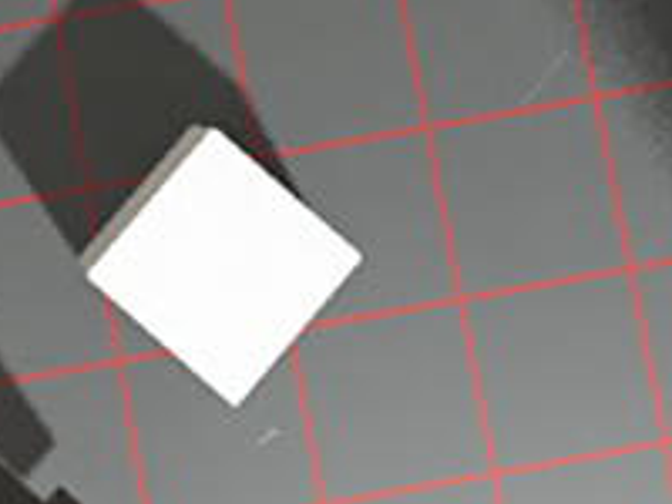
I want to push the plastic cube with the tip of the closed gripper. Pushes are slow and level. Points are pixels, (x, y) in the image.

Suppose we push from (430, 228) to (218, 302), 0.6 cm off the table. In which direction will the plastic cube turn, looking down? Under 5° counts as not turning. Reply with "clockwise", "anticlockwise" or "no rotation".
clockwise
